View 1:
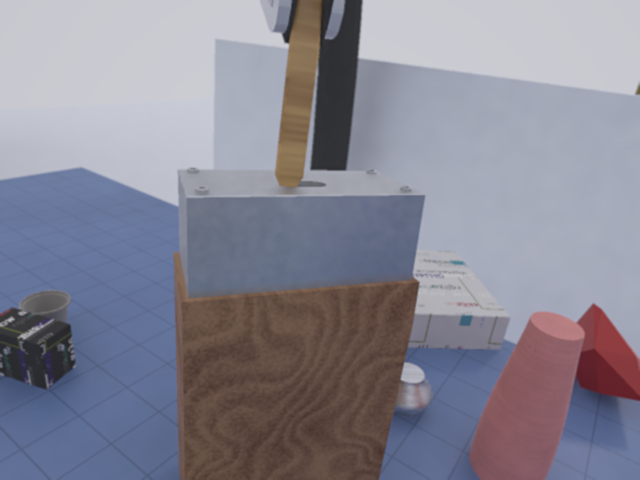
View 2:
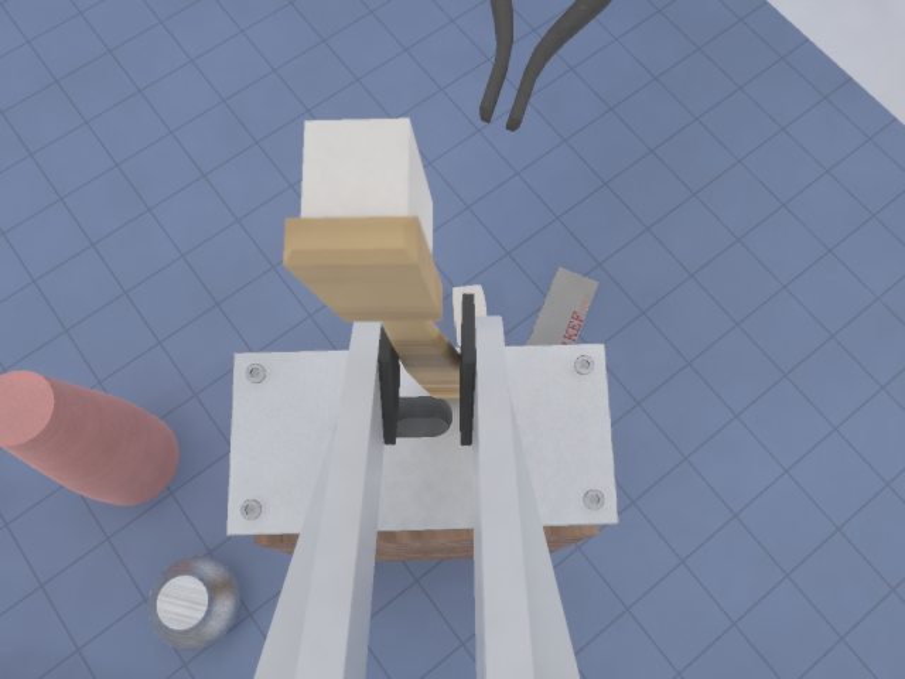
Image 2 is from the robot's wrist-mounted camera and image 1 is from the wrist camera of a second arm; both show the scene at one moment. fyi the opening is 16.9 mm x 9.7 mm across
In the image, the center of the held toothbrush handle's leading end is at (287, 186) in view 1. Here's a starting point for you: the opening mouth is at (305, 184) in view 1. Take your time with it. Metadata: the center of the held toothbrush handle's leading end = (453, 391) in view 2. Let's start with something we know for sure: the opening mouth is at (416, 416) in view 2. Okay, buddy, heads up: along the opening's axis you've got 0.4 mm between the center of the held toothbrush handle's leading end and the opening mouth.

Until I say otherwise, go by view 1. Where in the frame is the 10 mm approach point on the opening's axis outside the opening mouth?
(307, 158)
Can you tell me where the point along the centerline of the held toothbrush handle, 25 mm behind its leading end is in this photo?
(296, 116)
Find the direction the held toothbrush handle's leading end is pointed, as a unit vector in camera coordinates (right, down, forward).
[-0.13, 0.96, 0.24]
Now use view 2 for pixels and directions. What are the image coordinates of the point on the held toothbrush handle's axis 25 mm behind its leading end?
(444, 379)
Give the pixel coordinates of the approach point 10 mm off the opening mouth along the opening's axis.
(415, 410)
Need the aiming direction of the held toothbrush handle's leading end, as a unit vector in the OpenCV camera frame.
[0.07, 0.17, 0.98]
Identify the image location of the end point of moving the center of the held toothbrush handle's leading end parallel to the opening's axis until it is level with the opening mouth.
(453, 392)
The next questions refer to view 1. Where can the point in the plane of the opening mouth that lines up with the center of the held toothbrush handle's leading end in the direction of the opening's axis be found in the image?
(287, 187)
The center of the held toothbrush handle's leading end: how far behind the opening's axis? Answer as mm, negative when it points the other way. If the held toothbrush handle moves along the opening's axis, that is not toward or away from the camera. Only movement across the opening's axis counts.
-8
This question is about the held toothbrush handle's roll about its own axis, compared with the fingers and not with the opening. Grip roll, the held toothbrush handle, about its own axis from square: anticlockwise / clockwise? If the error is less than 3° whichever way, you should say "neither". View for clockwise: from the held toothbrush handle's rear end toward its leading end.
neither
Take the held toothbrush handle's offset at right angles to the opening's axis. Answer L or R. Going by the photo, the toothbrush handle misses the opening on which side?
L
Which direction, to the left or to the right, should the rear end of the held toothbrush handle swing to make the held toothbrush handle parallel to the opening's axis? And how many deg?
left, 3.3°
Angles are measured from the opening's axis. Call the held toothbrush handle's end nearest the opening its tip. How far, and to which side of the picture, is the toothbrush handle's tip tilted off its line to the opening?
3.3° to the left
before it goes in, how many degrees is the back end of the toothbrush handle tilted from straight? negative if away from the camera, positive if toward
-5.5°
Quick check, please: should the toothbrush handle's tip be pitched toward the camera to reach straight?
No
